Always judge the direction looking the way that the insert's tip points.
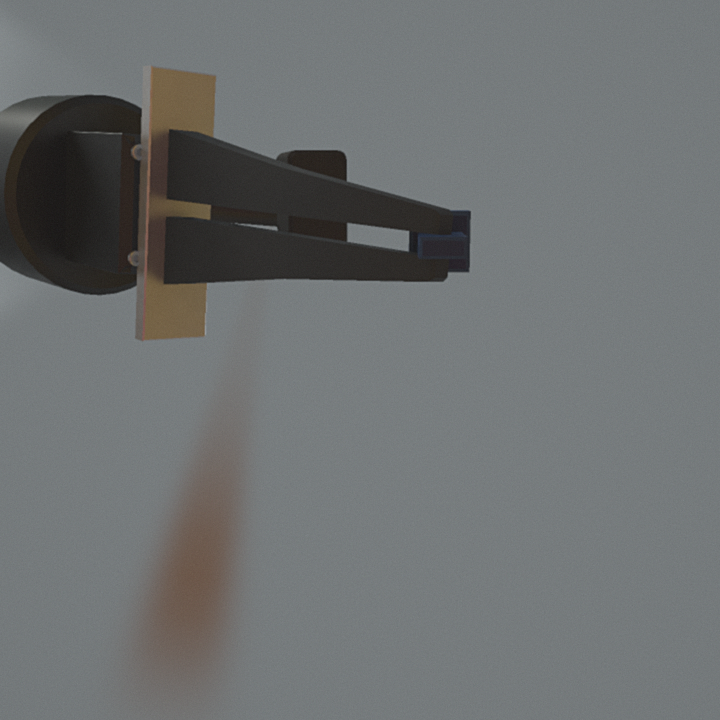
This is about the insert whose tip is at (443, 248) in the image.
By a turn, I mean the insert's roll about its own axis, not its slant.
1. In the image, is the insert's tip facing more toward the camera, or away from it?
toward

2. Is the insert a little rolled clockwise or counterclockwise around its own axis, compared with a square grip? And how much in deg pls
clockwise, 4 degrees
